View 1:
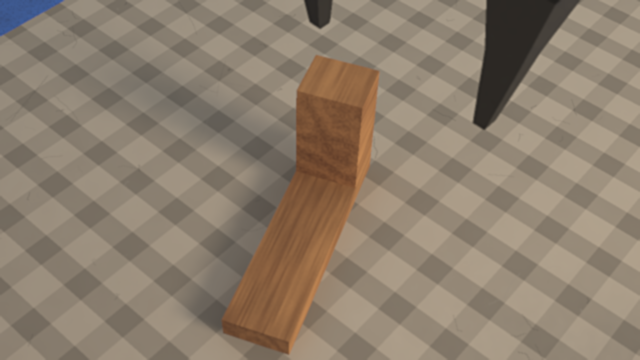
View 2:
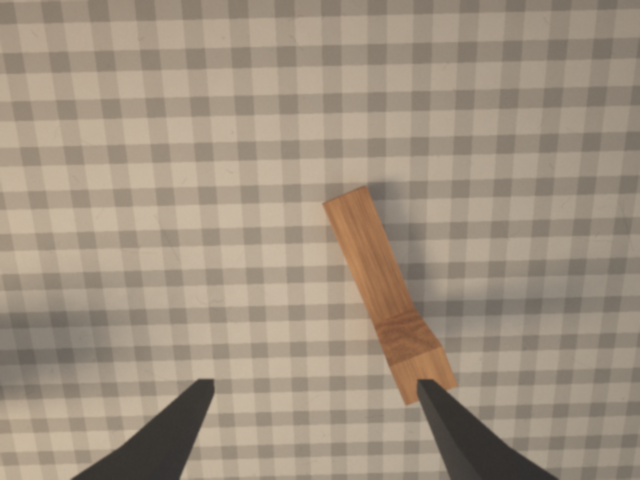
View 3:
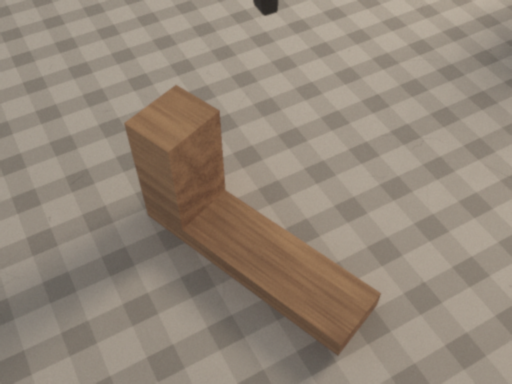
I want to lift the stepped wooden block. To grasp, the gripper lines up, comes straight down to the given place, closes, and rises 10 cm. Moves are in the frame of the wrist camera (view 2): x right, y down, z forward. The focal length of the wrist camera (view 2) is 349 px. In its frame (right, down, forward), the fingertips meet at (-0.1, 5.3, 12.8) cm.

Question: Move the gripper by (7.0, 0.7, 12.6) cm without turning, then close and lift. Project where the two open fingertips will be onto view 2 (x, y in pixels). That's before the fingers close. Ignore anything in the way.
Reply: (364, 322) and (465, 322)

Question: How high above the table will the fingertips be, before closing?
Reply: 2.7 cm

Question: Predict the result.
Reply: It's held firmly, and lifts cleanly.

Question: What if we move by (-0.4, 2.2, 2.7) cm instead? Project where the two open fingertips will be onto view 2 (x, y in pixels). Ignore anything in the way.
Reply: (224, 410) and (390, 410)

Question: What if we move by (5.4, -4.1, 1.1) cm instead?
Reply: (358, 269) and (543, 270)

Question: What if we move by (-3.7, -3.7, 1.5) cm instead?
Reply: (134, 279) and (315, 279)
